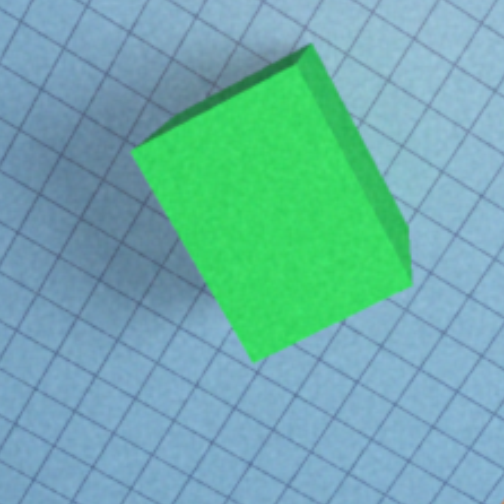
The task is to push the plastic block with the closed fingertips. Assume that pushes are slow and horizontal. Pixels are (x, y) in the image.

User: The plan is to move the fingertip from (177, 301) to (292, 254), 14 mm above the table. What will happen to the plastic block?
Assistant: It slides, and turns counterclockwise by about 30° (seen from above).
